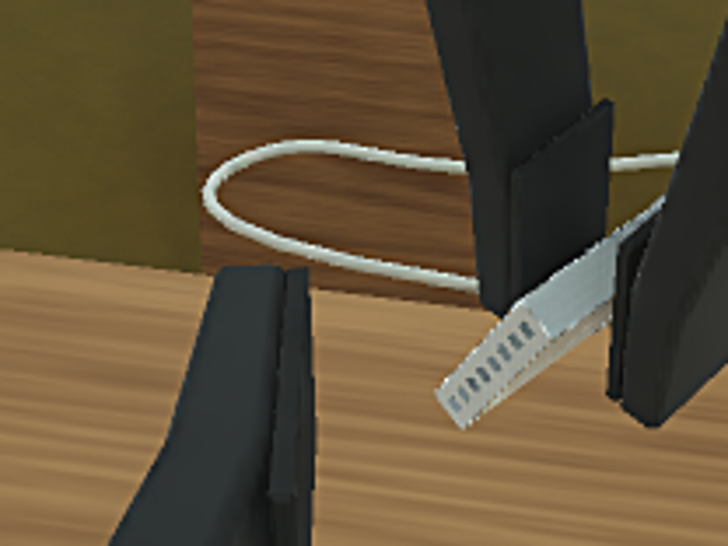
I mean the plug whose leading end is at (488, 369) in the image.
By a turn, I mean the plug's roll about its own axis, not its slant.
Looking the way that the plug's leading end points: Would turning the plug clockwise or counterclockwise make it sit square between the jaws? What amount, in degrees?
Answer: clockwise, 24 deg

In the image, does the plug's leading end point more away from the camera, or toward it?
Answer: toward
